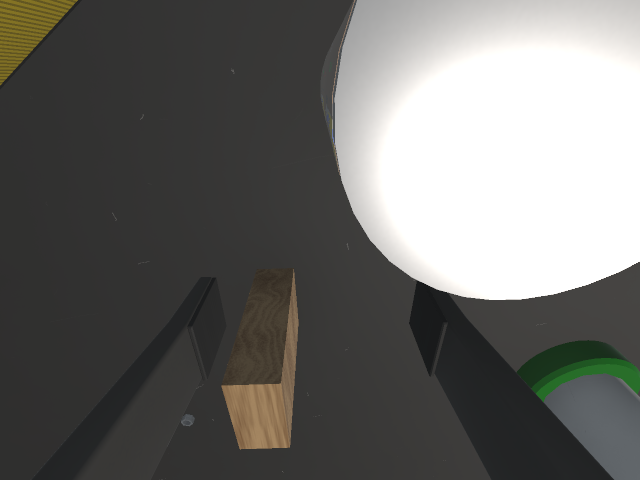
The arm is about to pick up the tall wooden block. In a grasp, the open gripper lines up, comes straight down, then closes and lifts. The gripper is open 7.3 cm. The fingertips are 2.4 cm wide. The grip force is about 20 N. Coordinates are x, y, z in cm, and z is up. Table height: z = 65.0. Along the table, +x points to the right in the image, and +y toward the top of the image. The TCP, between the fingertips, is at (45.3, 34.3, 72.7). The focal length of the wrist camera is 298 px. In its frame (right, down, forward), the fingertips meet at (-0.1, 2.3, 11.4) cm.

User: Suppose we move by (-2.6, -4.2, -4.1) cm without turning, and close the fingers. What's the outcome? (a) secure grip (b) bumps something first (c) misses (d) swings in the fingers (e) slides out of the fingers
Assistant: a

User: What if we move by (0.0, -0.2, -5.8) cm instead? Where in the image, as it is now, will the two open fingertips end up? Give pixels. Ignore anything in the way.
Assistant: (251, 236) and (382, 234)

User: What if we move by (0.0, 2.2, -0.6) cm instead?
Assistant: (217, 244) and (417, 242)

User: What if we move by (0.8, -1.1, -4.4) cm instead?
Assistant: (263, 264) and (400, 262)

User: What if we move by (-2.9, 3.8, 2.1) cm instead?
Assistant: (63, 242) and (345, 238)

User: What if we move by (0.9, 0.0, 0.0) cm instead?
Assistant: (246, 302) and (436, 299)

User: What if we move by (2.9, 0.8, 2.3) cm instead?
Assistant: (293, 331) and (534, 327)

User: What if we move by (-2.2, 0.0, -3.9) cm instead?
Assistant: (199, 251) and (346, 249)
